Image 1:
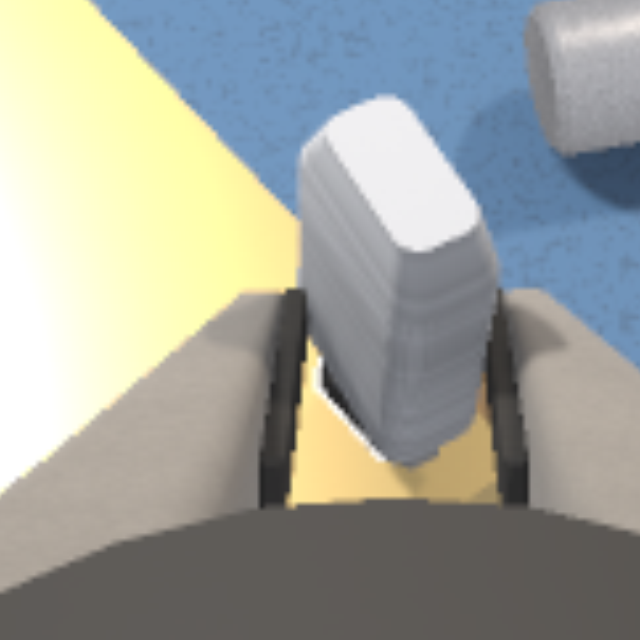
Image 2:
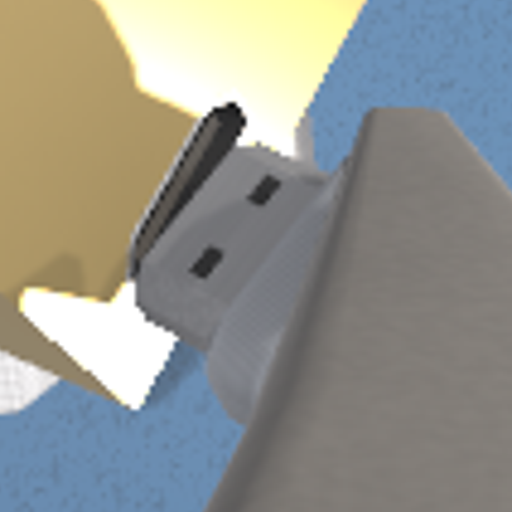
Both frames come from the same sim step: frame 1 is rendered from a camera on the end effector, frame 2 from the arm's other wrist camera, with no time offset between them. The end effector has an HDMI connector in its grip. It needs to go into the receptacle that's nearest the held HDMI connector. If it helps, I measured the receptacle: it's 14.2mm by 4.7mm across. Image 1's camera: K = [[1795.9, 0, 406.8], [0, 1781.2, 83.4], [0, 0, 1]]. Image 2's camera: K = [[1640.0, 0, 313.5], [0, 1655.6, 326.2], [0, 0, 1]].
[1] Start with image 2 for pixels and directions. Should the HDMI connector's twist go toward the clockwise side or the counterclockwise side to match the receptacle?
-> counterclockwise
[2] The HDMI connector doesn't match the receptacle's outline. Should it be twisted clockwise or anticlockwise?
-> anticlockwise
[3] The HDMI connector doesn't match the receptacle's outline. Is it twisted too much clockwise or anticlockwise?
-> clockwise
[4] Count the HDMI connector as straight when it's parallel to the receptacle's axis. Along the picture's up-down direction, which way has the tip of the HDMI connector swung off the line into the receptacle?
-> Upward
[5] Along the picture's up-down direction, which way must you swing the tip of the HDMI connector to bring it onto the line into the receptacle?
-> Downward
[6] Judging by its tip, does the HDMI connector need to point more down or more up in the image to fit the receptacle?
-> down
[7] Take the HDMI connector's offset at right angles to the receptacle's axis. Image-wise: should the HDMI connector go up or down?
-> Up
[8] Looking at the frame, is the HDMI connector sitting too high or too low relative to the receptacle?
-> Too low
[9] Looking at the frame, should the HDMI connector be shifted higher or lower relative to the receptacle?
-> Higher
